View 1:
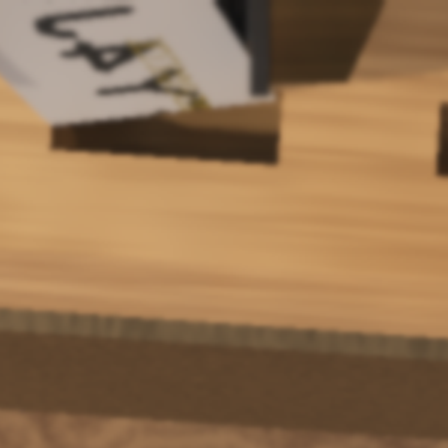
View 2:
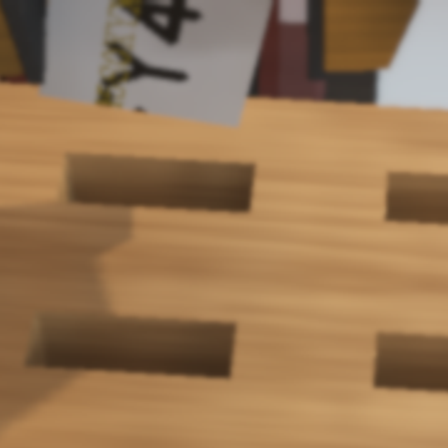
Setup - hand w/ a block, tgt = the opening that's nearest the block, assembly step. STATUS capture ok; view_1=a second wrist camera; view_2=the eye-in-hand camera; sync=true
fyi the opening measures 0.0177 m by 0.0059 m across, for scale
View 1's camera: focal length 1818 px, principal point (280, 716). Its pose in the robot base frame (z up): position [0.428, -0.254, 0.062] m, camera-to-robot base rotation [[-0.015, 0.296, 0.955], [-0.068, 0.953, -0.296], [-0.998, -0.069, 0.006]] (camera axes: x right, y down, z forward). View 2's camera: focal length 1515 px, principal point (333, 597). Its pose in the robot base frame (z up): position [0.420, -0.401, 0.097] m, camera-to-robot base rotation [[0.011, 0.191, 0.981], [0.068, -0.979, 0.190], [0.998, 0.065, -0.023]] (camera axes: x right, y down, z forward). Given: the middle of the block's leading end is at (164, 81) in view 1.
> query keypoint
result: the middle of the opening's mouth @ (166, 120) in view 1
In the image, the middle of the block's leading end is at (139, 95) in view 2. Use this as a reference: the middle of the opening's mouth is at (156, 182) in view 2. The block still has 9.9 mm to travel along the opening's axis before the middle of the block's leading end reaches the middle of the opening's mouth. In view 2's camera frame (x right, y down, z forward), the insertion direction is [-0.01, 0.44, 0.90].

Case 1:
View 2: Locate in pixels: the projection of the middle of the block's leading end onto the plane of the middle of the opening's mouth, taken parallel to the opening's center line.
(151, 175)

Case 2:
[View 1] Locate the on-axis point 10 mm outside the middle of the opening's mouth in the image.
(157, 69)

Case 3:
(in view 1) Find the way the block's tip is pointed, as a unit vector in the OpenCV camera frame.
[0.24, 0.04, 0.97]

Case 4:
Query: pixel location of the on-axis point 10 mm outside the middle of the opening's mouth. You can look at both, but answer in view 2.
(145, 101)

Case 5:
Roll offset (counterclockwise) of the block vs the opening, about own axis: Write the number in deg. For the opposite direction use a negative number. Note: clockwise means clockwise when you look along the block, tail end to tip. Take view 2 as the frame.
5

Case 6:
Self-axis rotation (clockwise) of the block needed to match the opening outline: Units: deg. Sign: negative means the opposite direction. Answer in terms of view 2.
5

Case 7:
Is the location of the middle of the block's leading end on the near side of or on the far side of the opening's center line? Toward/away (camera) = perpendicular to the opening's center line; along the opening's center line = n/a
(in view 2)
Far side

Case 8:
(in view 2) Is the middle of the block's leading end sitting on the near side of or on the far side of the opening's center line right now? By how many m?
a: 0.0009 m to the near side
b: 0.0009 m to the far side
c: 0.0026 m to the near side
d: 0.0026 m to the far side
b

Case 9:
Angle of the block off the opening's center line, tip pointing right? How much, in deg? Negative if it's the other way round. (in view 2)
-13

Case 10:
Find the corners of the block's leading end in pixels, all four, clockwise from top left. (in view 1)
(63, 69), (267, 45), (268, 94), (64, 117)

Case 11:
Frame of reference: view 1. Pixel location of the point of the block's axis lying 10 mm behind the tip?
(119, 24)

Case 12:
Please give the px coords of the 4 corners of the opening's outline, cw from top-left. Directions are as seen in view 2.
(64, 152), (256, 163), (250, 213), (55, 201)

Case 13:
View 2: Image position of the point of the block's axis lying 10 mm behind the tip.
(156, 6)

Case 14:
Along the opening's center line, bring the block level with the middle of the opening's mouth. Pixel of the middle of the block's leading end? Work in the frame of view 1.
(173, 131)
